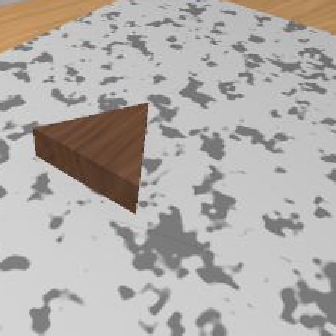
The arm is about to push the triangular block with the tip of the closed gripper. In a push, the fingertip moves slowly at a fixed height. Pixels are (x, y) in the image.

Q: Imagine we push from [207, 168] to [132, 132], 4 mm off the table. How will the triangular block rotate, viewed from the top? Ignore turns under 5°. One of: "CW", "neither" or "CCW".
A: CCW
